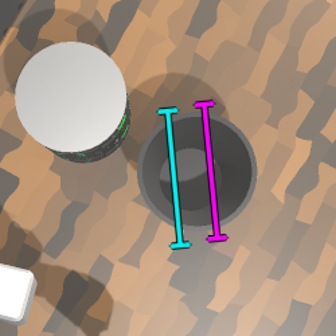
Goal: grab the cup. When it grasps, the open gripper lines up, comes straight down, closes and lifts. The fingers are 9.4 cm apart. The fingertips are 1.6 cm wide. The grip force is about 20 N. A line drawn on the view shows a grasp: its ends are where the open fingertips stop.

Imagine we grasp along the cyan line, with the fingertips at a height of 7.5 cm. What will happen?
It's held firmly, and lifts cleanly.
